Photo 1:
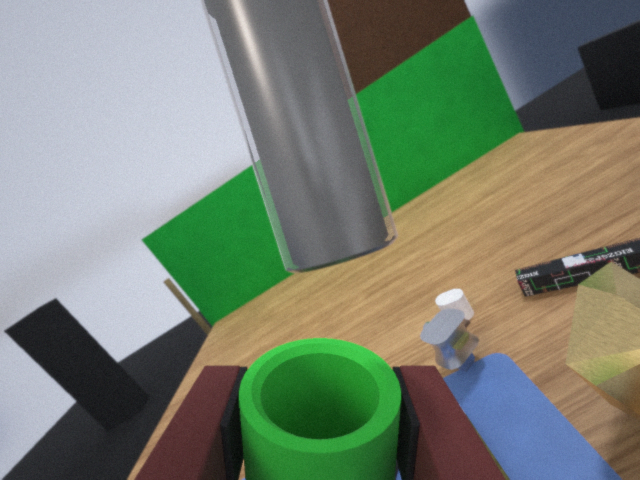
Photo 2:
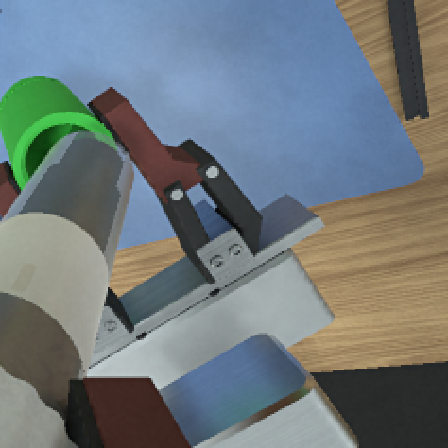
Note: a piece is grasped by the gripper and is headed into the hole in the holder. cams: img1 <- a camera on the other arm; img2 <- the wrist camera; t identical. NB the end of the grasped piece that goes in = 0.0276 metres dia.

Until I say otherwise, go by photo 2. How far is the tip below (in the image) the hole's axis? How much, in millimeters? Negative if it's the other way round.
-7.5
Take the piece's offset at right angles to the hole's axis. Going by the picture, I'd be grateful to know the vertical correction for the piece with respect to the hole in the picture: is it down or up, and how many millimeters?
Down, 7.5 mm
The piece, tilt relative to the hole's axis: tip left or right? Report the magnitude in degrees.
Right, 21°
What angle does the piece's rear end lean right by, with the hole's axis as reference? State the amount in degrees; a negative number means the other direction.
-21
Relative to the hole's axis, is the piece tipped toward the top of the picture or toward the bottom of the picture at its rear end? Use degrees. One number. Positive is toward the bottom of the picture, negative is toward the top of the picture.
1
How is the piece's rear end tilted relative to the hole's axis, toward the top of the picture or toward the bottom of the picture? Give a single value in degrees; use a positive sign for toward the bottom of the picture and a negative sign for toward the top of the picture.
1
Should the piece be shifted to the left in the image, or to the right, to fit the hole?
It should be shifted to the left.
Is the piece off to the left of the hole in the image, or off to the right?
It's off to the right.
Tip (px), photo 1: (342, 256)
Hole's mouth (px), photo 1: (320, 381)
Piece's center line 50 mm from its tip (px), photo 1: (279, 51)
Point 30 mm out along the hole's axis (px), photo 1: (320, 266)
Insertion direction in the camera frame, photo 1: [0.00, 0.97, 0.25]
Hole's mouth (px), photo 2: (65, 162)
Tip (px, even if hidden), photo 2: (88, 171)
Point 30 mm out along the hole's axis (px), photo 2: (83, 192)
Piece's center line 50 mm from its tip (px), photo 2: (57, 240)
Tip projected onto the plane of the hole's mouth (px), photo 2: (69, 143)
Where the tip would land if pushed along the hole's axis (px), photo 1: (340, 367)
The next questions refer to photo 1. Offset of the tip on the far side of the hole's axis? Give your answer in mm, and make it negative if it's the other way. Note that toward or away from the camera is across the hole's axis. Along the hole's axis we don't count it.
5.5
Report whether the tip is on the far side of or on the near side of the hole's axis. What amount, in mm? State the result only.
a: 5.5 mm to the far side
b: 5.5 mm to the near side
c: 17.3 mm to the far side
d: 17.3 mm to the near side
a
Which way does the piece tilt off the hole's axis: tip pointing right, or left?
Right
